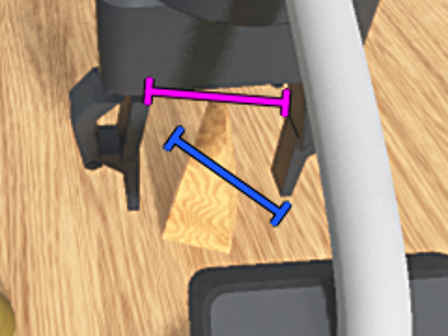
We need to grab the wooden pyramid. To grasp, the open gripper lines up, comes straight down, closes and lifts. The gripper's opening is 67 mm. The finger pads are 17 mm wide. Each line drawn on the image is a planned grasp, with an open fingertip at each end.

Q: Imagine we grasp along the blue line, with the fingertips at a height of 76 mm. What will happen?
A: A finger catches its edge, and pushes it aside.
